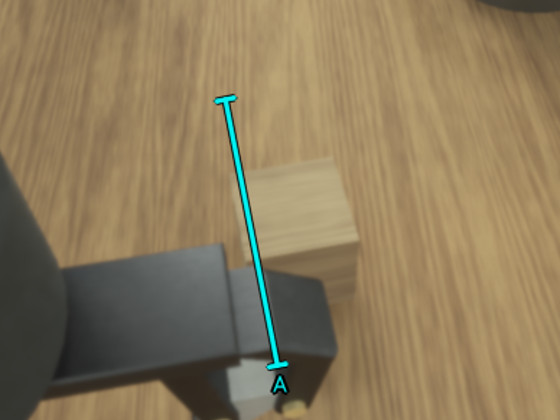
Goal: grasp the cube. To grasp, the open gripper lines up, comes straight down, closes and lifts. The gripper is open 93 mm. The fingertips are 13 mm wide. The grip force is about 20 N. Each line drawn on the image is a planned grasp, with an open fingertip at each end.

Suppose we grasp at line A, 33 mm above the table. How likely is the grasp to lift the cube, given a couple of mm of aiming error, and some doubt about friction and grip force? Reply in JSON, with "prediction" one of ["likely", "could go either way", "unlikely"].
{"prediction": "unlikely"}
